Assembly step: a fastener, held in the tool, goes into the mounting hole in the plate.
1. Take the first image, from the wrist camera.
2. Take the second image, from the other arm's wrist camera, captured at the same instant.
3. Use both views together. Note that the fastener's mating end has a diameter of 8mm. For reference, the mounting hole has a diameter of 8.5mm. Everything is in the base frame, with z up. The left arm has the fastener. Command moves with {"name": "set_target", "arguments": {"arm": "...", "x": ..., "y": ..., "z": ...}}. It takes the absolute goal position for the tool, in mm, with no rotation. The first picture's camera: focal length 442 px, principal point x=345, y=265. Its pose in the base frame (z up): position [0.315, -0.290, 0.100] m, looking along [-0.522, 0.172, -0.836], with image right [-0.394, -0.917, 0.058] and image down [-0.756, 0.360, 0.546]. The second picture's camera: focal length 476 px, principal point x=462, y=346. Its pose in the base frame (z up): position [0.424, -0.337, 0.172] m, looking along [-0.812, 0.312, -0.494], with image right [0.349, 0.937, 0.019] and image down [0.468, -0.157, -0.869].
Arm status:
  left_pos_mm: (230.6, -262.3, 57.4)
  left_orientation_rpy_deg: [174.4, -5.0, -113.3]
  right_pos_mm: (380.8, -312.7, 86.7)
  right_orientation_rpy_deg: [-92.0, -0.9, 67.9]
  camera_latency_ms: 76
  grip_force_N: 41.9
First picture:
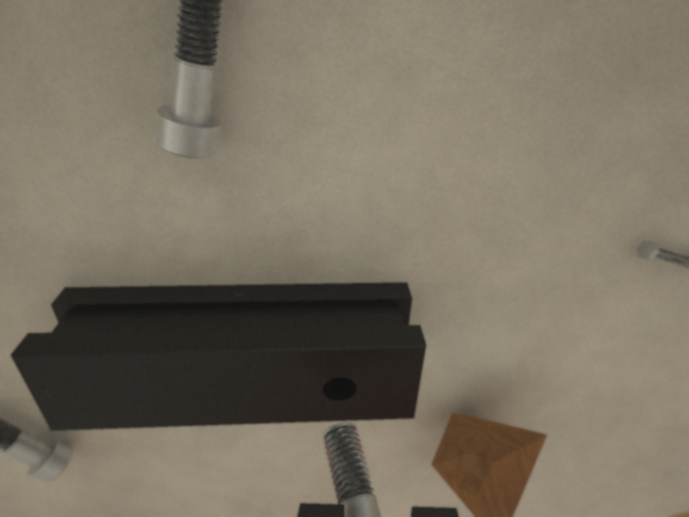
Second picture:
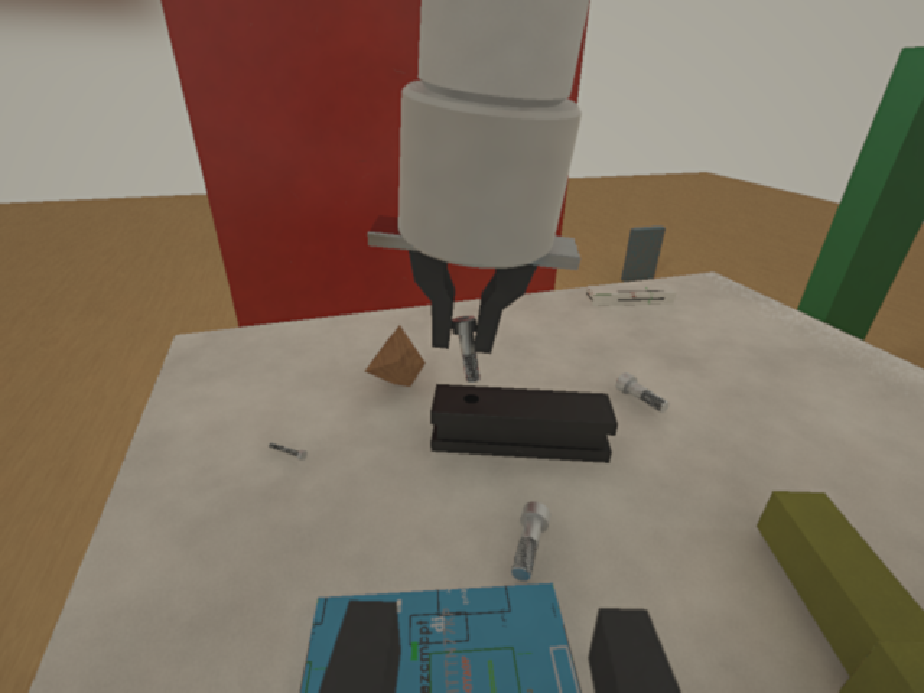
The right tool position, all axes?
(380.8, -312.7, 86.7)
